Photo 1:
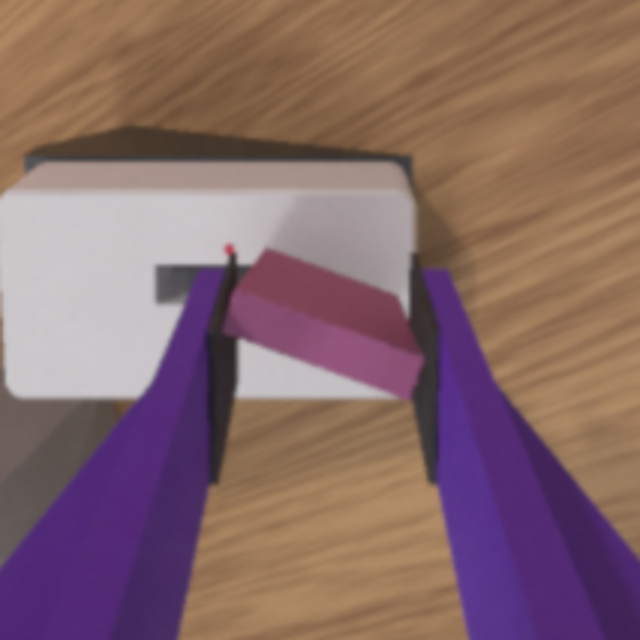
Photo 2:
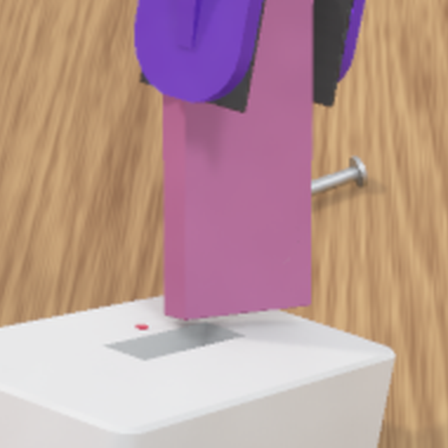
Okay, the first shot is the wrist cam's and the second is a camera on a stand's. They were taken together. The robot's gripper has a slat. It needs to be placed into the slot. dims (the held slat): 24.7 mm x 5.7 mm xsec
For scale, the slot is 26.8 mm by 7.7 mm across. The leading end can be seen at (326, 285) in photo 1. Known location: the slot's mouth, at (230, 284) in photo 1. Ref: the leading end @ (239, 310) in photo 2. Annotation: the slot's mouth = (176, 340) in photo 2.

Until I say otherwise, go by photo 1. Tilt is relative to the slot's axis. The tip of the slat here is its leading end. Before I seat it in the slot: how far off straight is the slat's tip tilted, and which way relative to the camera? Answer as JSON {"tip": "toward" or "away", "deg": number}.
{"tip": "away", "deg": 11}
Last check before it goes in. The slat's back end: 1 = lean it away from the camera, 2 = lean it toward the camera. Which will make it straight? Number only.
1
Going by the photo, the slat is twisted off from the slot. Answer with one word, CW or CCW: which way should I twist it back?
CCW
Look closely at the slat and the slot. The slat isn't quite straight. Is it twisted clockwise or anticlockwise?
clockwise
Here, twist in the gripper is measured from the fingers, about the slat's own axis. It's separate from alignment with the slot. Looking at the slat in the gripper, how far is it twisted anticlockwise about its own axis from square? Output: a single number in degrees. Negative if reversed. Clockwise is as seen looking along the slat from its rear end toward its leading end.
-20
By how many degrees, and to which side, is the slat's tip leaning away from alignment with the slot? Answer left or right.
2 degrees, right
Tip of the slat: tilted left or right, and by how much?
Right by 2°
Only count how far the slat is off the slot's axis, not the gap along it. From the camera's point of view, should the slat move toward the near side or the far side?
Toward the far side.
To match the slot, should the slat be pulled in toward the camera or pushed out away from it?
Pushed out
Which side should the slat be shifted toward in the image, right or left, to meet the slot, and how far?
Left, 16.9 mm
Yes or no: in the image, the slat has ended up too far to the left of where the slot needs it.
No
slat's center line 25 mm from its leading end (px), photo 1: (324, 306)
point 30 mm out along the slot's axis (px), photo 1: (212, 348)
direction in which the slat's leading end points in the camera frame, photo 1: [0.01, 0.01, 1.00]
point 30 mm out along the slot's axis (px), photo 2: (210, 151)
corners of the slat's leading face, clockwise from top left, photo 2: (163, 315), (289, 301), (310, 305), (185, 320)
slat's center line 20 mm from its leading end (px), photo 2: (239, 187)
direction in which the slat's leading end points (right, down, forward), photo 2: [-0.03, 0.99, 0.16]
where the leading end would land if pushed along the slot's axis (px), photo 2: (236, 324)
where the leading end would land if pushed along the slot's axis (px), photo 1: (326, 281)
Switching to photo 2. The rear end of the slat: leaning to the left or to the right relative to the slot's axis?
left
